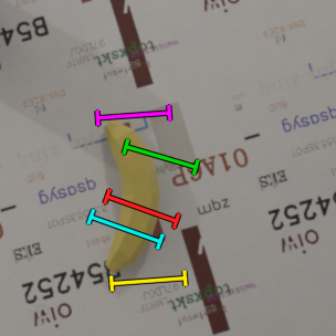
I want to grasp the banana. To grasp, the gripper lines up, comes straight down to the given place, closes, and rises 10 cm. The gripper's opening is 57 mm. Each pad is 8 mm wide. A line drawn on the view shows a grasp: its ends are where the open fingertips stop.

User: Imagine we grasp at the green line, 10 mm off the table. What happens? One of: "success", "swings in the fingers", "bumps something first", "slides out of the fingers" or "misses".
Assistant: bumps something first
